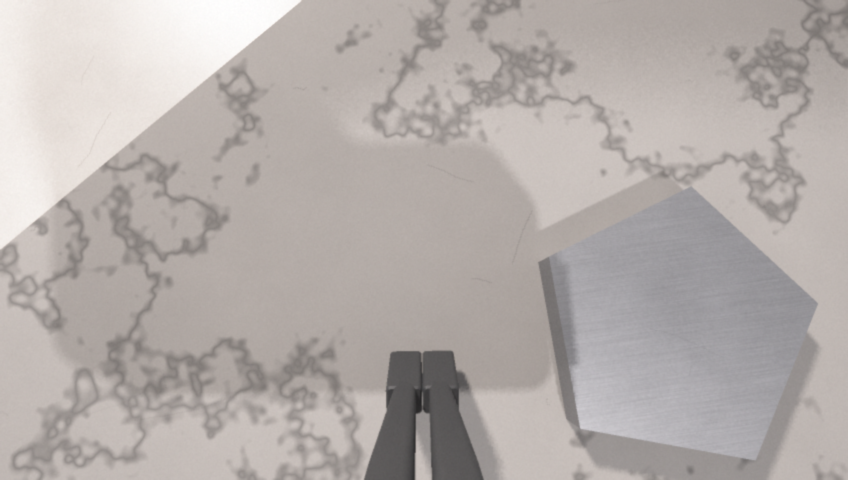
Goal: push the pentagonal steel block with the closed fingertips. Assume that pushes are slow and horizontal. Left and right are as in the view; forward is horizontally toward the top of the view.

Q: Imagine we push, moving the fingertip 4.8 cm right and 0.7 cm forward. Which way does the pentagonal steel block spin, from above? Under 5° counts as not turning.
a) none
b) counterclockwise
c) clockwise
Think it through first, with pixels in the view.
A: The push goes from (422, 362) to (591, 335).
In the view, it goes mostly right.
The center of mass is at (667, 323).
The push's line passes through the center of mass.
Pushing right, through the center of mass, slides it with almost no turn.
Answer: a
